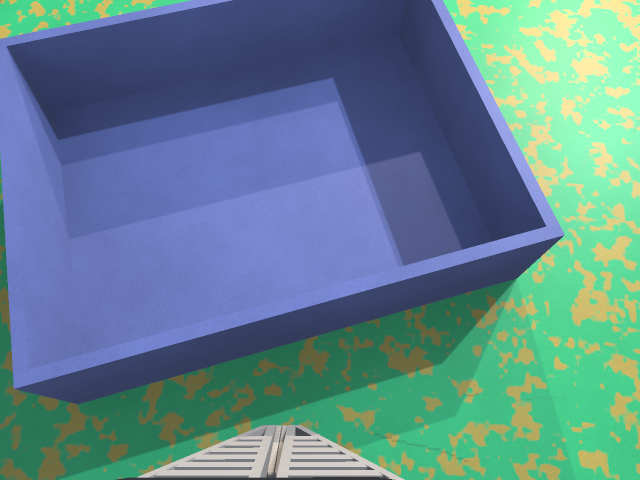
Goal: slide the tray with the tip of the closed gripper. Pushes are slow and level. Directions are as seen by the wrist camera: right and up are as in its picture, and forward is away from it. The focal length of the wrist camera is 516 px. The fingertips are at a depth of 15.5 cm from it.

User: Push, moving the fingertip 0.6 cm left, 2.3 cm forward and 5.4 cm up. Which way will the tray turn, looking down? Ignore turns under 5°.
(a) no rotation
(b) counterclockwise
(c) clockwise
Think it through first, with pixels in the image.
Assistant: The push goes from (281, 433) to (270, 250).
In the image, it goes mostly up.
The center of mass is at (263, 171).
The push's line passes through the center of mass.
Pushing up, through the center of mass, slides it with almost no turn.
Answer: a

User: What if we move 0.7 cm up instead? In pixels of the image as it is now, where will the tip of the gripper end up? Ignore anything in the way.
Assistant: (281, 410)

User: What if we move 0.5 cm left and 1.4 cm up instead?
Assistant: (264, 386)
